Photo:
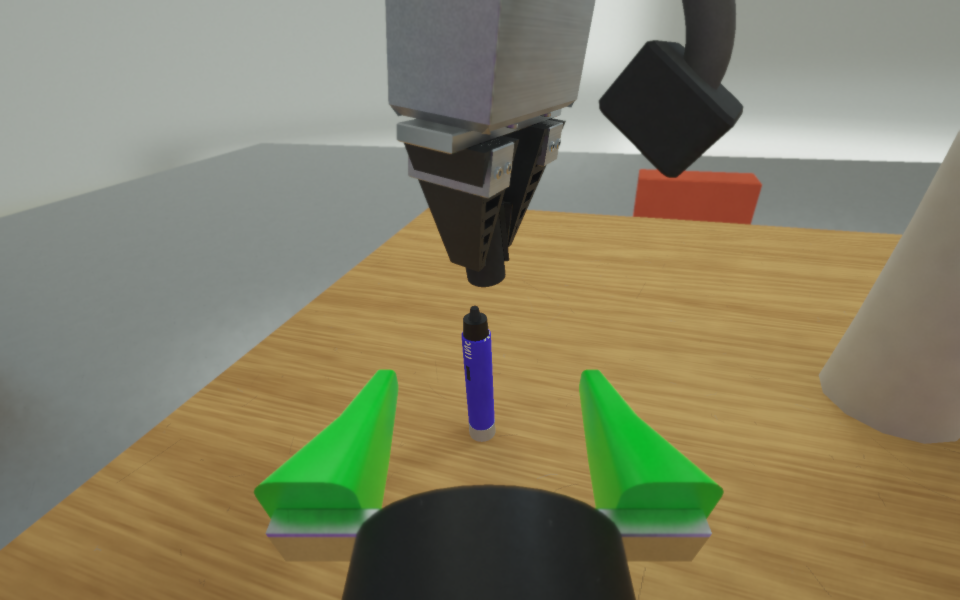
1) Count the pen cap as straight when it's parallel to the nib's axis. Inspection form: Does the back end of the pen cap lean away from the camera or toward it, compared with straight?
The back end leans 6° toward the camera.
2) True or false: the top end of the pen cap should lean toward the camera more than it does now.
False
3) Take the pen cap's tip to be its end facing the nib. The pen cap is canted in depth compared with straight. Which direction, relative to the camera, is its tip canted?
Away from the camera
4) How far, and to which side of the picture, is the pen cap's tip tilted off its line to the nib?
5° to the right
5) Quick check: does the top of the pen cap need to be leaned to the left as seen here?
No.
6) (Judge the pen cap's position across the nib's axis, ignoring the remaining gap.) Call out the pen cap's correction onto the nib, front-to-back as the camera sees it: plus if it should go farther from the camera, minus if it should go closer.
+3.8 mm
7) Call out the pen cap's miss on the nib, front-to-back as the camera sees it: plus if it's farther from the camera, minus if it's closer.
-3.8 mm
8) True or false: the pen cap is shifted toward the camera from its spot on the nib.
True
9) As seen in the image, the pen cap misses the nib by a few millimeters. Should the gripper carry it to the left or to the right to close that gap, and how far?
To the left, 7.3 mm
